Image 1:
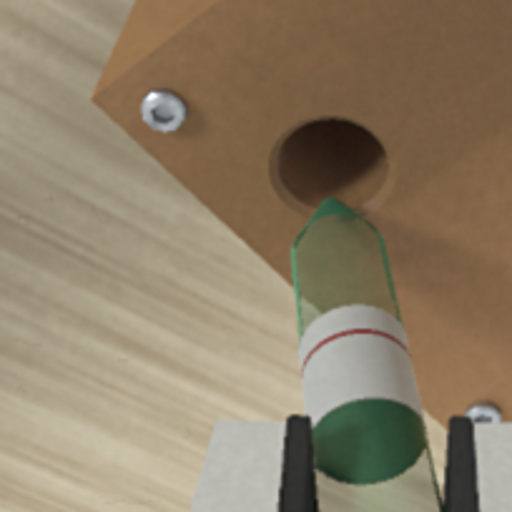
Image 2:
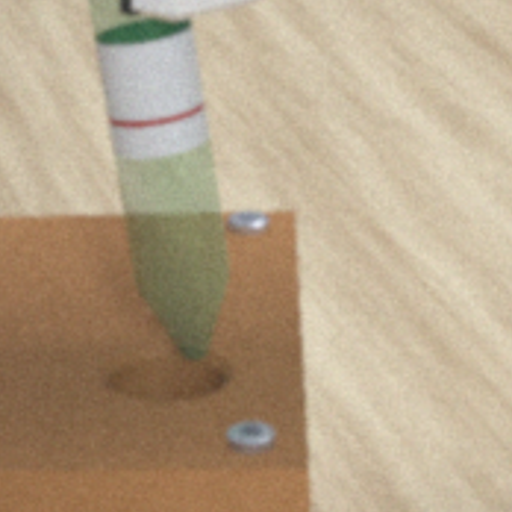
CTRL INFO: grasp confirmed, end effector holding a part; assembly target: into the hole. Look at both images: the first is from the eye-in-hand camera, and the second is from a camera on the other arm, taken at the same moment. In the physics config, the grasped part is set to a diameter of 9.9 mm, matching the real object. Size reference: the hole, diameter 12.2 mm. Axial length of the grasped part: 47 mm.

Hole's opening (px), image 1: (332, 170)
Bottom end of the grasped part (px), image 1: (331, 206)
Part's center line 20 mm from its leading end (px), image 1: (349, 322)
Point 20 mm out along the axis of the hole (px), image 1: (323, 290)
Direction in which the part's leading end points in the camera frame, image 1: [-0.13, -0.52, 0.85]
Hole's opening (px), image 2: (165, 372)
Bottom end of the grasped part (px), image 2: (195, 356)
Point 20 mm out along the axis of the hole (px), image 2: (160, 193)
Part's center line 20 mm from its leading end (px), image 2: (166, 176)
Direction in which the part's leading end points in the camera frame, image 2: [0.19, 0.93, 0.32]
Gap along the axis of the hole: 0 mm
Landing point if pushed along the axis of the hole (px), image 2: (195, 358)
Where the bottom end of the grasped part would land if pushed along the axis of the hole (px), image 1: (331, 205)
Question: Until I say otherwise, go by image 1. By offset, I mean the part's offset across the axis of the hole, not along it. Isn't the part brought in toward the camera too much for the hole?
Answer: No
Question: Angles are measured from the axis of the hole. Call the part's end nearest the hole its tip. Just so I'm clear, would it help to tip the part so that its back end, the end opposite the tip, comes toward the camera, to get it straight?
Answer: No
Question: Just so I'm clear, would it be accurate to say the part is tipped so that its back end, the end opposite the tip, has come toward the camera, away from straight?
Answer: Yes
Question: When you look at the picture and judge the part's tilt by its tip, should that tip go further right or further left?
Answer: The tip should go further right.
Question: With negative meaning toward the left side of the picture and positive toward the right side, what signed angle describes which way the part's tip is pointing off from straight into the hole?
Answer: -7°
